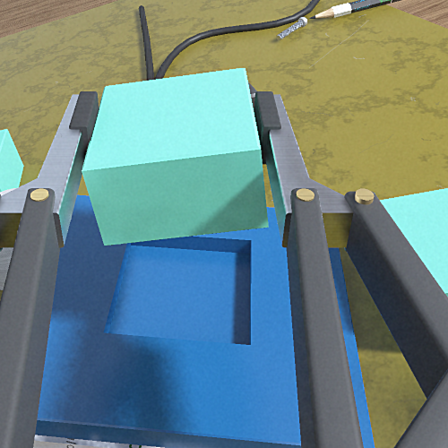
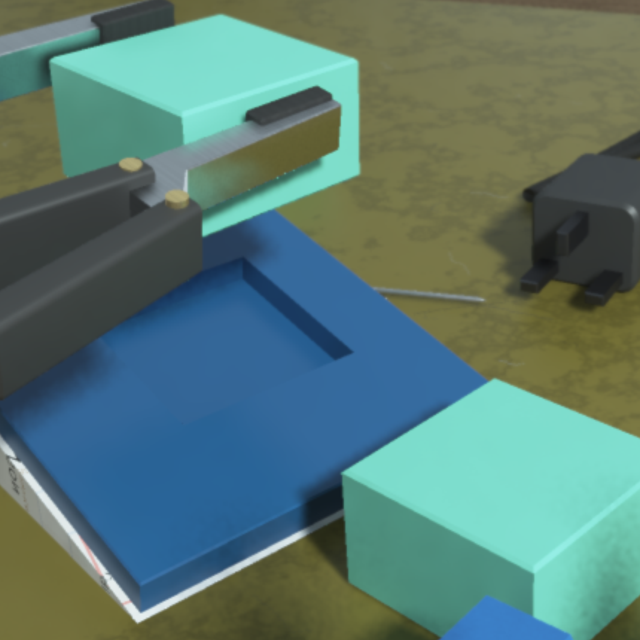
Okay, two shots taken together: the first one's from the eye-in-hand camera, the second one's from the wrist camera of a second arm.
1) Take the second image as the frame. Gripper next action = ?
Tilt the held component's back end 5° to the right and 7° toward the viewer, pivoting on its leading end. Twist it 6° clockwise, as seen from its back end. Shift the held component 0.21 cm to the right and 0.29 cm away from the viewer. Then slide it straight in.
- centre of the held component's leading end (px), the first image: (186, 187)
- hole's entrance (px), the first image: (183, 282)
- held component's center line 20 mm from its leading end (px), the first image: (177, 140)
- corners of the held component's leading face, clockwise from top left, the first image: (123, 155), (250, 139), (265, 227), (107, 245)
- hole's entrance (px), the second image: (216, 333)
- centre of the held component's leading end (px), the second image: (212, 177)
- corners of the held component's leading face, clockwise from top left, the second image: (68, 177), (227, 124), (354, 177), (192, 241)
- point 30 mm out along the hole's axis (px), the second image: (218, 242)
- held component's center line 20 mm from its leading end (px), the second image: (206, 101)
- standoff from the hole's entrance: 5.13 cm
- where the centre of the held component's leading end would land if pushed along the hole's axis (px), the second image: (207, 339)
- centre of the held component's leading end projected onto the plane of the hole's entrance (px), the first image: (186, 289)
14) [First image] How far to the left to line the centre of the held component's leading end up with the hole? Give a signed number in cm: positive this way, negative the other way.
0.09
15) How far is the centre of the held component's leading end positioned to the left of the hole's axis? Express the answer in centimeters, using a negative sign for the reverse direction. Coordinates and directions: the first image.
-0.09
